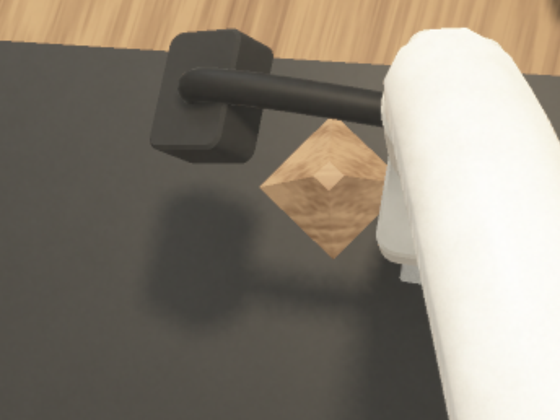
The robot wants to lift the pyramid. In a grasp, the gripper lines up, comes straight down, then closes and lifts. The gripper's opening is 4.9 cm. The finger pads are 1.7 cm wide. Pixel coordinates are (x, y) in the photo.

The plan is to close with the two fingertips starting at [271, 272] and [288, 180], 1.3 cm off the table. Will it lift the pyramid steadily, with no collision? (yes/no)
no
